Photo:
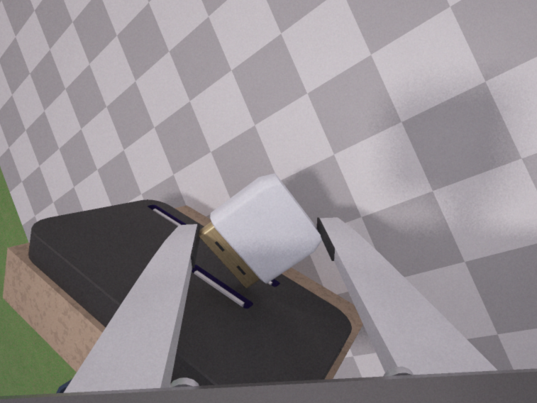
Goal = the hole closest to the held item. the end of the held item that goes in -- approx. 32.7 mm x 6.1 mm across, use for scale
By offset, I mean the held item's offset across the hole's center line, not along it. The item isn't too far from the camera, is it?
Yes, it is.
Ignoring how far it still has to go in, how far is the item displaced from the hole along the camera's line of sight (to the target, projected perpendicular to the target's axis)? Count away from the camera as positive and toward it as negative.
+3.3 mm
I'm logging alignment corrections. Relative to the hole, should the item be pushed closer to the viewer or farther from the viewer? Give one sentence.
It should be pushed closer to the viewer.
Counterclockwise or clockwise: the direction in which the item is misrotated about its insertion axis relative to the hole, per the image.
counterclockwise
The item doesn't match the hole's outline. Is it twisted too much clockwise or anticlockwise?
anticlockwise
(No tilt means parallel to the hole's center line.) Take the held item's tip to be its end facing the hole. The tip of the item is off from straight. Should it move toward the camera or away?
away
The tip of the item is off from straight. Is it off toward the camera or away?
toward
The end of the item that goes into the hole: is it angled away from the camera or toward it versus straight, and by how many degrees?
Toward the camera, 8°
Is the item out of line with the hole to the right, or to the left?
left
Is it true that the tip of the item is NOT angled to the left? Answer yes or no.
no
